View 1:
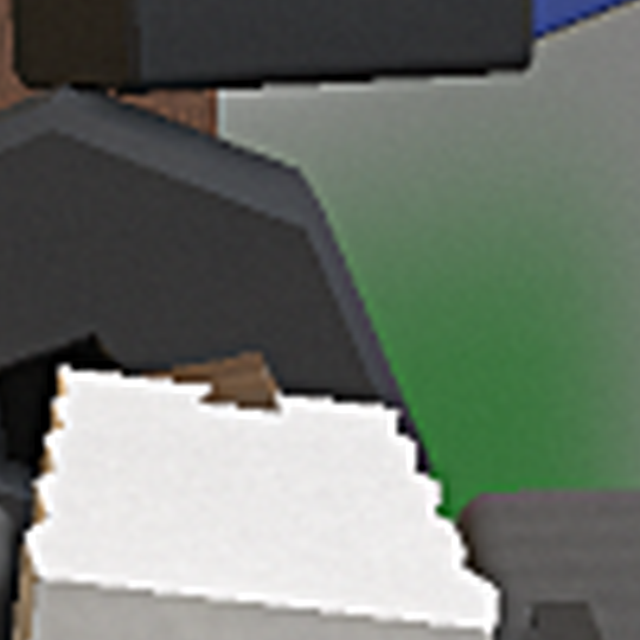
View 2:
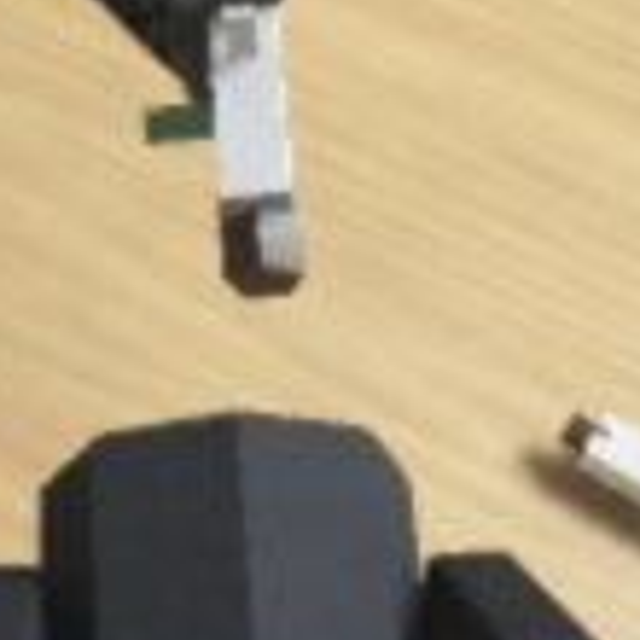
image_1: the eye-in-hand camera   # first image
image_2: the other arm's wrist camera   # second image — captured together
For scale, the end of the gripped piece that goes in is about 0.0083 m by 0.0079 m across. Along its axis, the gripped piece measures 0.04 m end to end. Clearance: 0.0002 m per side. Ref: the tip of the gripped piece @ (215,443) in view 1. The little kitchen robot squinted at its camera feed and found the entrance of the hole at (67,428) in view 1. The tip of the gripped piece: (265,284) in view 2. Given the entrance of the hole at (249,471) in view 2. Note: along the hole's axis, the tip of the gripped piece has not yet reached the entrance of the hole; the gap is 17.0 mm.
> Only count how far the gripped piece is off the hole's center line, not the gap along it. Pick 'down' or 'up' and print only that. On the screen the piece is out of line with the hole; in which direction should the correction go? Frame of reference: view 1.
down
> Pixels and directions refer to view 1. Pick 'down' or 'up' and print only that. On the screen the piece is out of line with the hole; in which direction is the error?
up
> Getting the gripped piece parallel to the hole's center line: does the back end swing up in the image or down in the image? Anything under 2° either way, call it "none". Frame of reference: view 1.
none
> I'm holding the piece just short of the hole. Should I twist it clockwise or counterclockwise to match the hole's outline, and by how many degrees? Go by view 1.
Counterclockwise, 9 degrees.
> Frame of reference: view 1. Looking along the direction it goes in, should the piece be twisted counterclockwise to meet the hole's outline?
Yes.
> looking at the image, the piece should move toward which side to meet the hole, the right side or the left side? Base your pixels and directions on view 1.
the left side
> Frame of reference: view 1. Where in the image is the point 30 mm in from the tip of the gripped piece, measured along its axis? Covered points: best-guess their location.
(239,619)
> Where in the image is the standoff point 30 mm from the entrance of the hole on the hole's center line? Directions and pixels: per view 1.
(37,570)
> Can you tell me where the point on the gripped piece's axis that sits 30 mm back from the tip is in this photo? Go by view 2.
(243,32)
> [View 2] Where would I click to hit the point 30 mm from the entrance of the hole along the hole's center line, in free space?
(228,204)
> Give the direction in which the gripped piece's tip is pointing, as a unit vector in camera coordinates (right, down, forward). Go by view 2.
[0.02, 0.89, -0.46]
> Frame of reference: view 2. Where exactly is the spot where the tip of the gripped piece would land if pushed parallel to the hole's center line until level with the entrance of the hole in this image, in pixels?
(279,446)
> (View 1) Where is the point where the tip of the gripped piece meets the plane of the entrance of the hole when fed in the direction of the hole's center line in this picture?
(209,378)
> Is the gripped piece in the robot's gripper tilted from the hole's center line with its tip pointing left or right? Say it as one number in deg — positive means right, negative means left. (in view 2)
0
